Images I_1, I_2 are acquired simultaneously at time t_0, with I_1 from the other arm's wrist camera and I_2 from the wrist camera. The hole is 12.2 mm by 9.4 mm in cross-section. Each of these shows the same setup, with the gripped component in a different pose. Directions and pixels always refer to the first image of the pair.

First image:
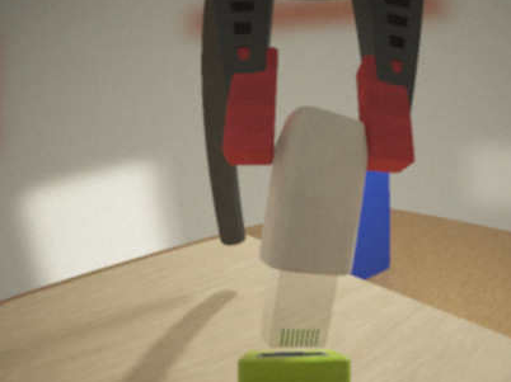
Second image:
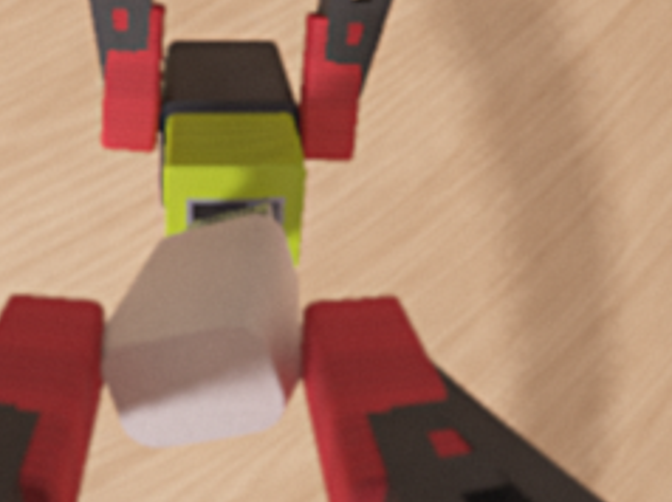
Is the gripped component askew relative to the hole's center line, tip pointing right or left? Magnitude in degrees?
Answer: Left, 9°
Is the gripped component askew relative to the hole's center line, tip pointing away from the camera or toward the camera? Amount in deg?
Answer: Away, 19°
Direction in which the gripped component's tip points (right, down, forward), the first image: [-0.14, 0.98, 0.11]

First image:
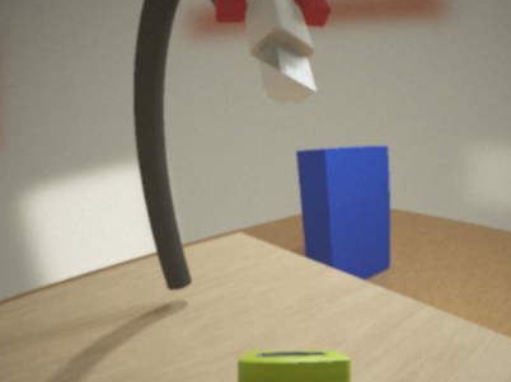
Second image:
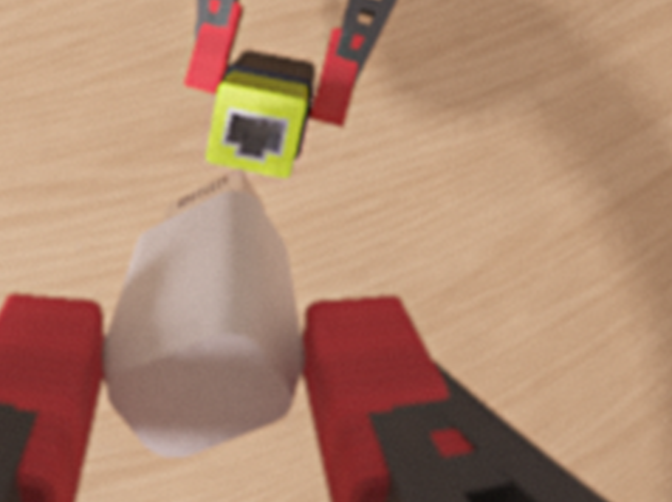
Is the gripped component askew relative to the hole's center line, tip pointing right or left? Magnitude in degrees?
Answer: Right, 8°
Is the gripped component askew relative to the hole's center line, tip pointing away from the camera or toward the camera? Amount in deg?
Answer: Away, 1°
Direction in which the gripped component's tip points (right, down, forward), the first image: [0.15, 0.97, -0.20]

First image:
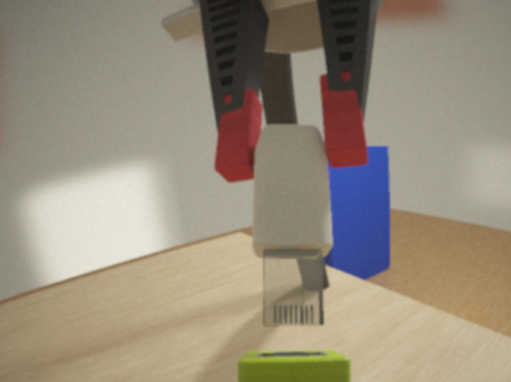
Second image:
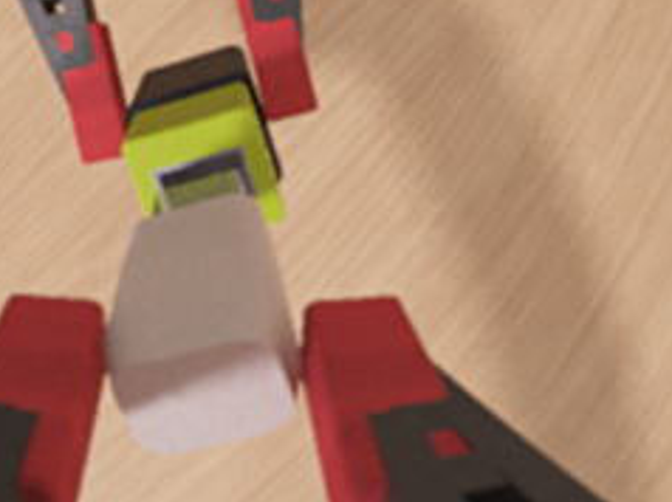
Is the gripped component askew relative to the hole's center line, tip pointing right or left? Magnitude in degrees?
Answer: 0°
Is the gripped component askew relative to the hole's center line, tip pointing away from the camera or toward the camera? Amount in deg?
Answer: 0°
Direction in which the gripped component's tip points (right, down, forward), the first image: [0.02, 0.98, -0.22]
